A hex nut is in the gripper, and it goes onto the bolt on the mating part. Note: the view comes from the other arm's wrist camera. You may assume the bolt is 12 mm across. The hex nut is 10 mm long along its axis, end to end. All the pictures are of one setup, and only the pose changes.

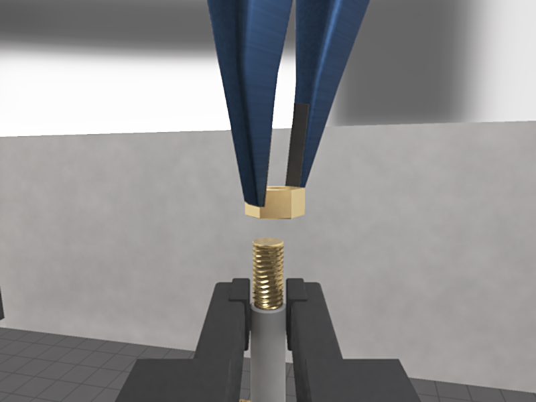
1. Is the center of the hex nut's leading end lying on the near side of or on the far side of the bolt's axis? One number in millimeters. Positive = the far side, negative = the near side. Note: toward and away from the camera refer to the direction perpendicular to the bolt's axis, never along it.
+4

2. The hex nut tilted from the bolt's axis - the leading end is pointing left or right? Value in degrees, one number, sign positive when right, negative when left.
0
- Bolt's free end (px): [267, 241]
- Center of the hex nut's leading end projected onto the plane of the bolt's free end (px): [274, 238]

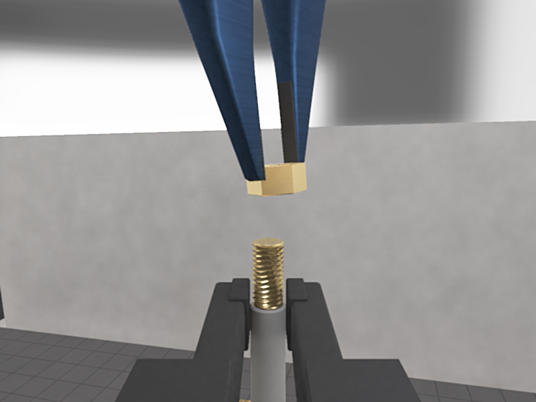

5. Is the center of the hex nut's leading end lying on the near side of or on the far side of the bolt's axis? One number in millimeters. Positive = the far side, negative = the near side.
+5

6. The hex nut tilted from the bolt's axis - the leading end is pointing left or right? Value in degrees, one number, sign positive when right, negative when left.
+5
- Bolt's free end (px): [267, 241]
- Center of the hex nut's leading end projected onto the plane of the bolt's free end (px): [277, 238]

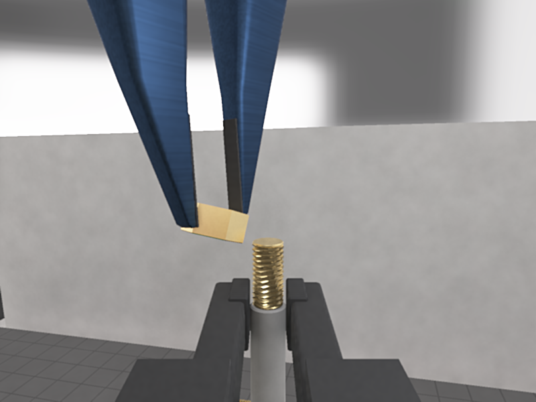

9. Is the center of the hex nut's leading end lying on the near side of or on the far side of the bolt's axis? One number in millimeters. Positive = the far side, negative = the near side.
-6

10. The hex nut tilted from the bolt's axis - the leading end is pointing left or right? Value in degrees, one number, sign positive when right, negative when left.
-13
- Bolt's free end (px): [267, 241]
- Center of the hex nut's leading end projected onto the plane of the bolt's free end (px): [211, 246]

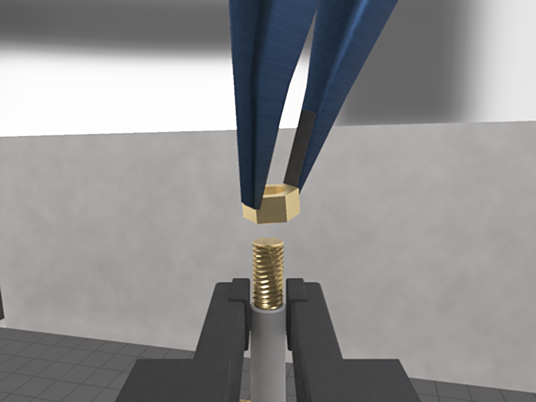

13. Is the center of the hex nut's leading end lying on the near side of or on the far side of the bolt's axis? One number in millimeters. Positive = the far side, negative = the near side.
+10

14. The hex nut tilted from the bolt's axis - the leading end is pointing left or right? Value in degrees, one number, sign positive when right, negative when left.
+5
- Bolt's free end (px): [267, 241]
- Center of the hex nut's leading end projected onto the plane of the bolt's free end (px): [271, 234]

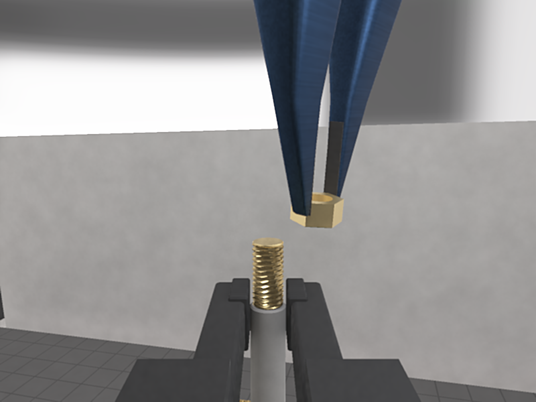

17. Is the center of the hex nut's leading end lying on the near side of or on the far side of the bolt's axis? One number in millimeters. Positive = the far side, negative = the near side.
+26

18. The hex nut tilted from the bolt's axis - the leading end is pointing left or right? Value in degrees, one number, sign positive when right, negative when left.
-3
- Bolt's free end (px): [267, 241]
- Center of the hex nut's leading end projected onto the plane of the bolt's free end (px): [315, 226]

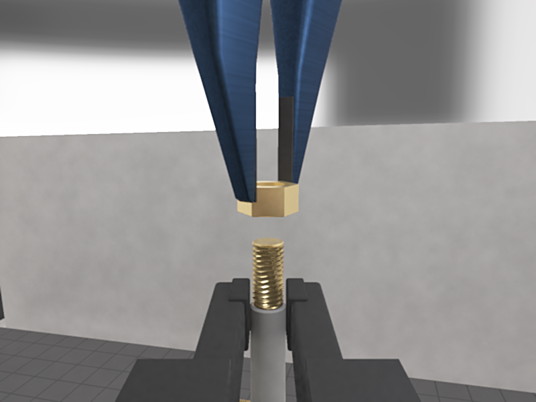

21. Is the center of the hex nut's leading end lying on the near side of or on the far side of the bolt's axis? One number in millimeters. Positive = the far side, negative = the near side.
0

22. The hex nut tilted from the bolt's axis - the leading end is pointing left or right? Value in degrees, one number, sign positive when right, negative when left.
0
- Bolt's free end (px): [267, 241]
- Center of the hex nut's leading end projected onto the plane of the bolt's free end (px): [267, 241]

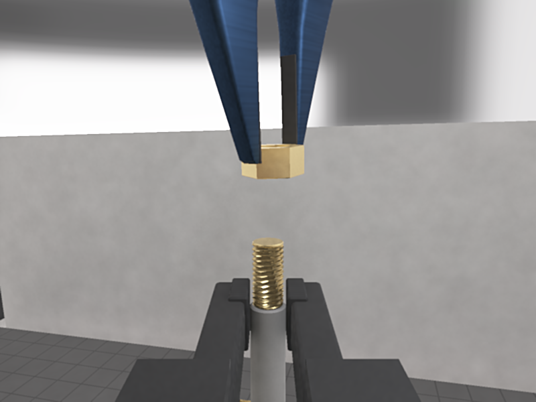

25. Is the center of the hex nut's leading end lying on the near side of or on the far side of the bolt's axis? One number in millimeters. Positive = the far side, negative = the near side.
-1

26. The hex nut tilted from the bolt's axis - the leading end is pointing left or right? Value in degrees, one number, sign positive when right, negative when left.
+2
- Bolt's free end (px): [267, 241]
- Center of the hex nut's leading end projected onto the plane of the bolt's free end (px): [273, 242]
